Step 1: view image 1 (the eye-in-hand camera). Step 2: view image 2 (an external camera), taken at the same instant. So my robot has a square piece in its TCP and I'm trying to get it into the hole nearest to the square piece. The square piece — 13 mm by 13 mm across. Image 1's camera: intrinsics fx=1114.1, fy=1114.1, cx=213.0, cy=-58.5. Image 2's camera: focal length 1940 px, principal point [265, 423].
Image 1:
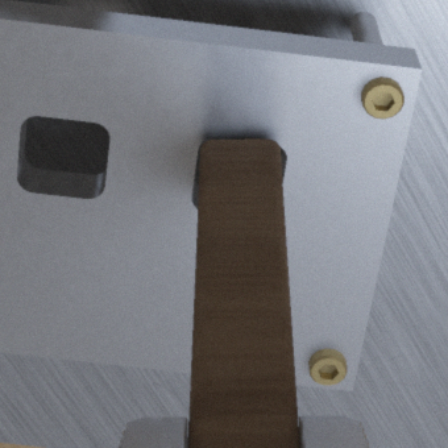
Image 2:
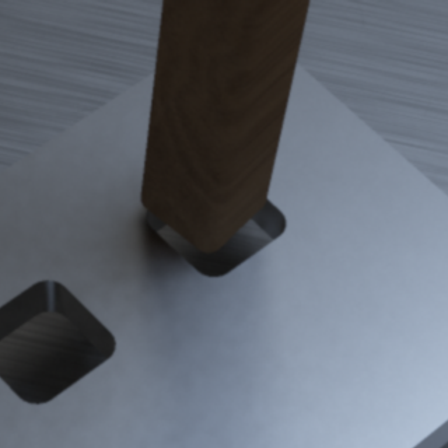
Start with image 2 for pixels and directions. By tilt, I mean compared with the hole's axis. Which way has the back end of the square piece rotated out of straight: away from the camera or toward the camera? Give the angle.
Toward the camera, 3°

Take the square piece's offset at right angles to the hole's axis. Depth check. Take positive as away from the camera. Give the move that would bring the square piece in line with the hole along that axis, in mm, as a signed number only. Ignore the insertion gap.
-1.8

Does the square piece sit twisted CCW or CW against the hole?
It sits twisted 8° CCW.

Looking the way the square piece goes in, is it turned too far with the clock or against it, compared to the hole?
Against it

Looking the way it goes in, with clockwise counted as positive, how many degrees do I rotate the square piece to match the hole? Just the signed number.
+8

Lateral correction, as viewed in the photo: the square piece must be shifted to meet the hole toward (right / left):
Right

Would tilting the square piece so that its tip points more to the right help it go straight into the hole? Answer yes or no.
yes

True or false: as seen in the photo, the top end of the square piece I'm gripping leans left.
False

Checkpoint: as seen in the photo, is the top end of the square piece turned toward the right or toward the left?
right
